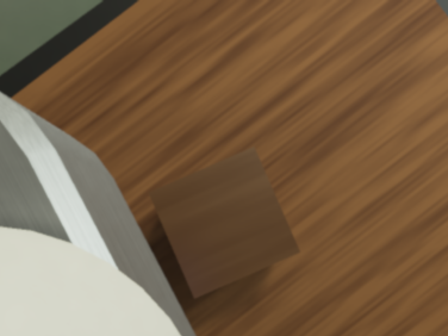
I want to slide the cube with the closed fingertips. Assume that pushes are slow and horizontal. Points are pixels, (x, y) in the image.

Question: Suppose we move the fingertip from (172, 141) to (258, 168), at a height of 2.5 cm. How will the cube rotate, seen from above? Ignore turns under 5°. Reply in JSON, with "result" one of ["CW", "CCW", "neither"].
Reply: {"result": "CW"}
